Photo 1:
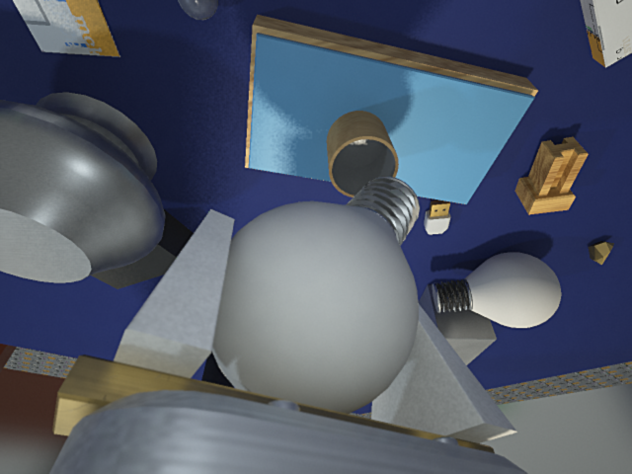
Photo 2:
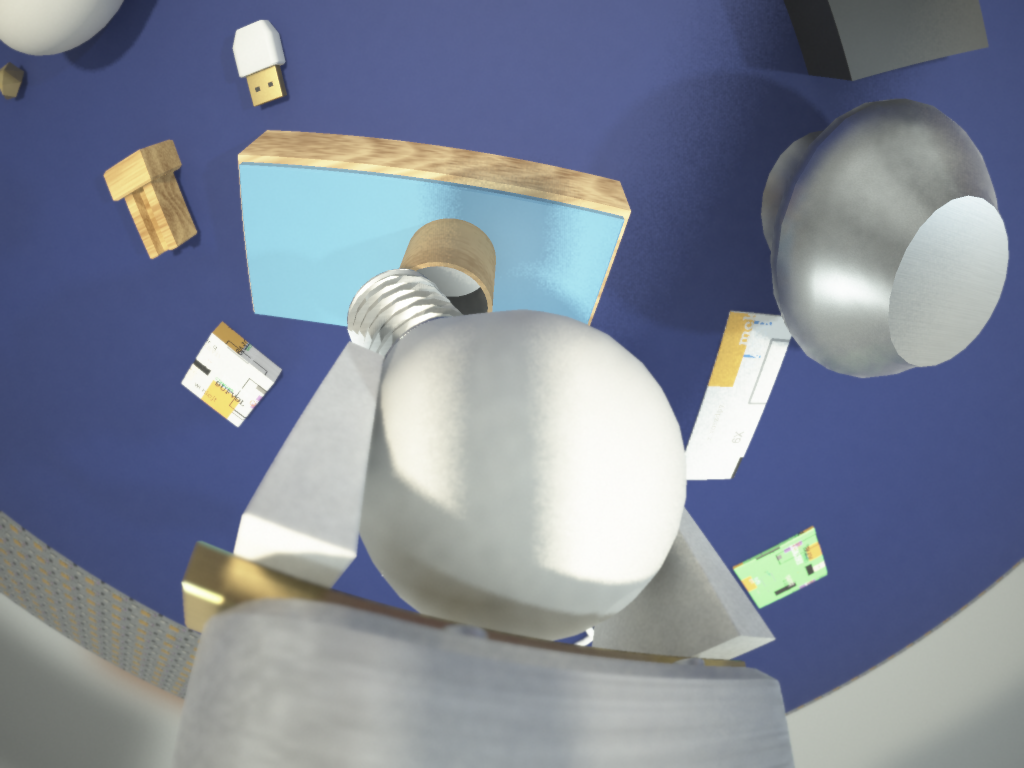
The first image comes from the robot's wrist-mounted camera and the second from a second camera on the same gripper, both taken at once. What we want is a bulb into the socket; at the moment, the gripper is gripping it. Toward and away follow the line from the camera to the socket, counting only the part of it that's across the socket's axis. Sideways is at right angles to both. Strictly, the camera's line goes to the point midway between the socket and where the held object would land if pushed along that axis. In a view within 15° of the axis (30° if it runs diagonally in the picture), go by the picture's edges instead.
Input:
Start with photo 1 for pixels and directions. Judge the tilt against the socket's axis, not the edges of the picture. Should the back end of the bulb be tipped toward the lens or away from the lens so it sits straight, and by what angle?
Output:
Away from the lens, 13°
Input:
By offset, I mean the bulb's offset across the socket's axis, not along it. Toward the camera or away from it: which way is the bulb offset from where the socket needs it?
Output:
Away
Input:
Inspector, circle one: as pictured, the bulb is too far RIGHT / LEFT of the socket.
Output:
Right
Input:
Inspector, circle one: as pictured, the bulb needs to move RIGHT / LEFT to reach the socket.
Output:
Left
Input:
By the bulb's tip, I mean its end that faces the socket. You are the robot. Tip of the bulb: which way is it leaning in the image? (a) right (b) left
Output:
a
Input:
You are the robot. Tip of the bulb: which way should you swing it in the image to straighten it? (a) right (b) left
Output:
b
